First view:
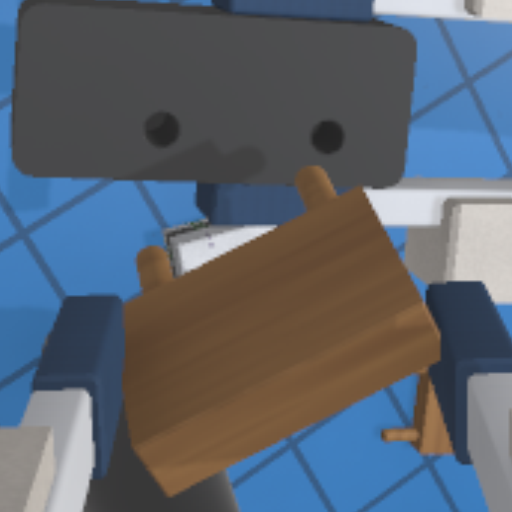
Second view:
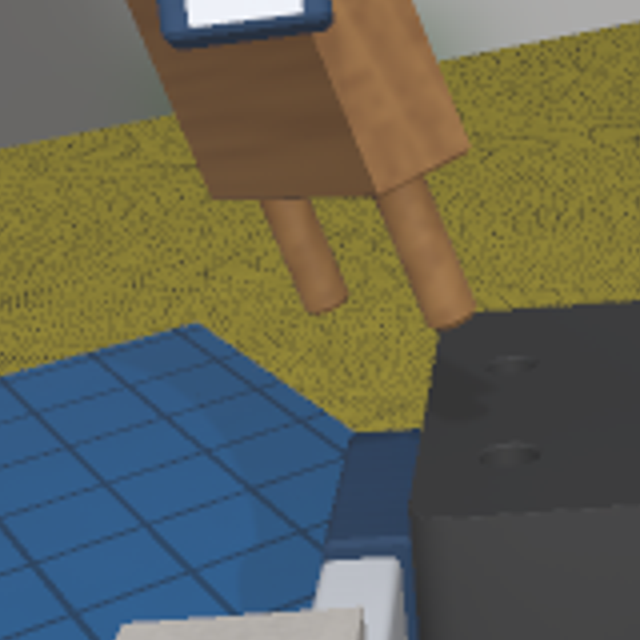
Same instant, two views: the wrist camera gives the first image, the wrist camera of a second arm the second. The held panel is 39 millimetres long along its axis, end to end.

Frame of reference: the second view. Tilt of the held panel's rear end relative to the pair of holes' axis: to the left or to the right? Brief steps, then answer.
Leading end at (387,314)
20 mm back along its center line: (302,109)
If it were straight, that would be at (369,93)
The difference has a component of 68.6 px to the left
At about 11.48 px/mm, that's 68.6 / 11.48 = 6.0 mm
Its rear end leans asin(6.0 / 20) = 17° that way, so its leading end points to the right
Answer: left
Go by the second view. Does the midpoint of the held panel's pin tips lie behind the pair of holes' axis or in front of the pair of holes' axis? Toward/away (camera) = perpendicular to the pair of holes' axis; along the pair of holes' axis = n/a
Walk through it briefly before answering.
The second view: leading end at (387,314), pair of holes at (509,406)
The first view: leading end at (230,216), pair of holes at (245,133)
Let g be the gap along the axis, d the offset away from the second view's camera, and s the offset to the right in the second view
s ≈ -10.2 mm
In the second view it looks 9.0 mm out along the axis: 0.95 g + 0.31 d + 0.01 s = 9.0
In the first view it looks 6.5 mm out along the axis: 0.28 g - 0.7 d - 0.66 s = 6.5
Solving: g = 8.4 mm, d = 3.7 mm
Answer: behind
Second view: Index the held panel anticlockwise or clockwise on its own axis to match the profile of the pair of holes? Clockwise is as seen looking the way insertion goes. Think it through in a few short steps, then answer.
Across its leading end, its midline runs from (367,325) to (407,303)
Matched to the pair of holes, that would run from (365,322) to (410,305)
So it's rolled about 33° anticlockwise
Answer: clockwise
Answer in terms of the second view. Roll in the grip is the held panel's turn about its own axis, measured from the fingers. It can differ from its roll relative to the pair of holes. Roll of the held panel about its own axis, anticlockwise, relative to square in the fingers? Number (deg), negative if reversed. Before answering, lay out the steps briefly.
Across its leading end, its midline runs from (367,325) to (407,303)
Square in the fingers, that would run from (365,323) to (410,304)
So it's rolled about 23° anticlockwise
Answer: 23
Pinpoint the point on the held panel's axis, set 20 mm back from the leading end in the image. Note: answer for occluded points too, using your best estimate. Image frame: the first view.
(259,301)
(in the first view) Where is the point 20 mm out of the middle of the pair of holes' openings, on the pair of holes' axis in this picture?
(276,163)
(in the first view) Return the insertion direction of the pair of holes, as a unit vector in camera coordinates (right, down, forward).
[-0.23, -0.14, 0.96]
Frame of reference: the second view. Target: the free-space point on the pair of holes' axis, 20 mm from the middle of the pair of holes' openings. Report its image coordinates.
(494,185)
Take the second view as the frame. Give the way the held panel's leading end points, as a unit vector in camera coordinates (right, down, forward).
[0.36, 0.92, 0.17]
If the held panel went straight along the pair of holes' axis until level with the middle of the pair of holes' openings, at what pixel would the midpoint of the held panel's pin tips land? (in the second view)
(395,403)
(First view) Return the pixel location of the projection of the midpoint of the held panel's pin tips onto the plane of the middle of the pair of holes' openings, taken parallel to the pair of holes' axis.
(219,202)
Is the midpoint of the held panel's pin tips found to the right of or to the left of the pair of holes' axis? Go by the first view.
left
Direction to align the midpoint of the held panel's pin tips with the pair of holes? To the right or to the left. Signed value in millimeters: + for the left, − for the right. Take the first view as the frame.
-3.9
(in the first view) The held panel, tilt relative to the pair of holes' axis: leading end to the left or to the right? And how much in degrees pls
0 degrees
